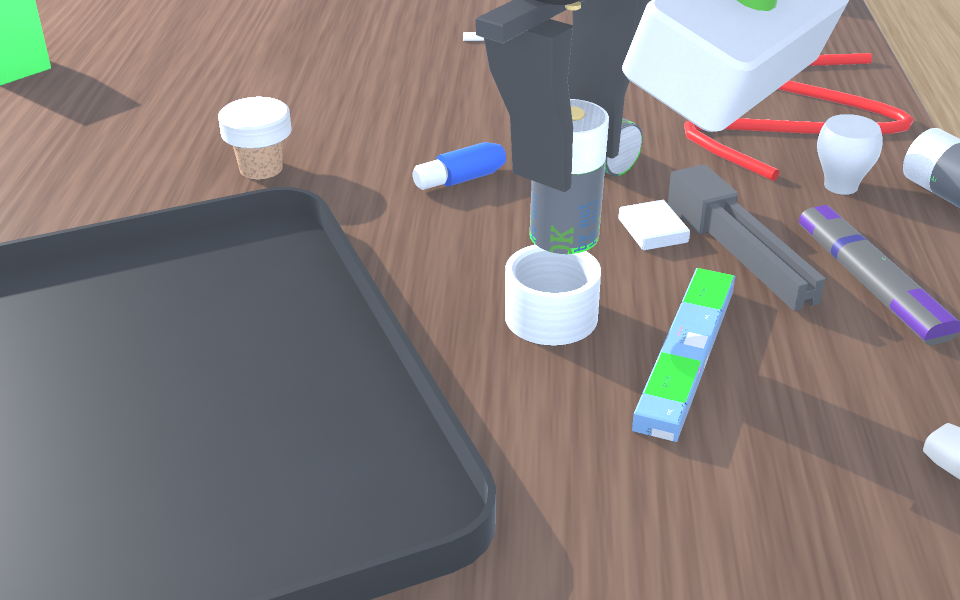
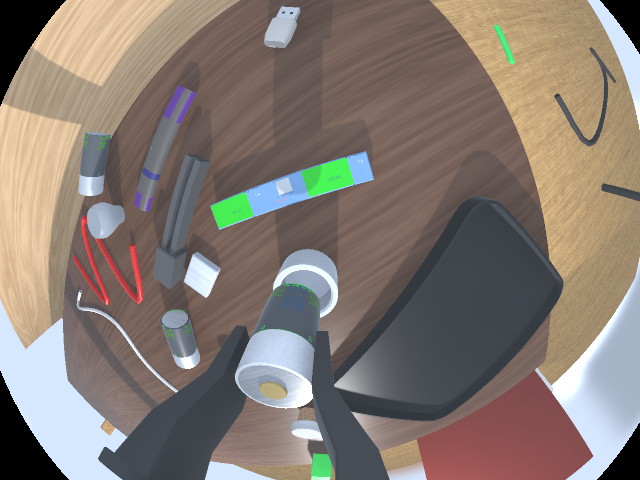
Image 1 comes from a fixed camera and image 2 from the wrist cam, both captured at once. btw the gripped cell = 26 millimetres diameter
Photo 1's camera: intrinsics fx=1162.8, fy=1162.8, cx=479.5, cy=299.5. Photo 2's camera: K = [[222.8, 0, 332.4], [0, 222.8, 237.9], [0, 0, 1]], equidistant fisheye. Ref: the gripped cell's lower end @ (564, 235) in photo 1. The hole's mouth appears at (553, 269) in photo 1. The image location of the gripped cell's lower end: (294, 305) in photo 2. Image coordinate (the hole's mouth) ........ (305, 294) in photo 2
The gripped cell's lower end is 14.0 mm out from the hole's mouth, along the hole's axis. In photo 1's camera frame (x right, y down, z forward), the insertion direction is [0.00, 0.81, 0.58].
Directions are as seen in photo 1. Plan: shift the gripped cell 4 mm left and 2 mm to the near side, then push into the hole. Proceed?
Yes. It's already straight, so go ahead.
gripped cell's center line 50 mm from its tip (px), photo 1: (571, 115)
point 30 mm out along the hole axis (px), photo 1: (555, 200)
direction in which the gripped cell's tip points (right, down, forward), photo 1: [-0.01, 0.80, 0.60]
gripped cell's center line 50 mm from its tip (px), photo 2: (273, 389)
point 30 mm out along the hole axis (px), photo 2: (297, 330)
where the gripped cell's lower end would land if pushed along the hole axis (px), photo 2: (298, 291)
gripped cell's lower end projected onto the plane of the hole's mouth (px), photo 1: (562, 266)
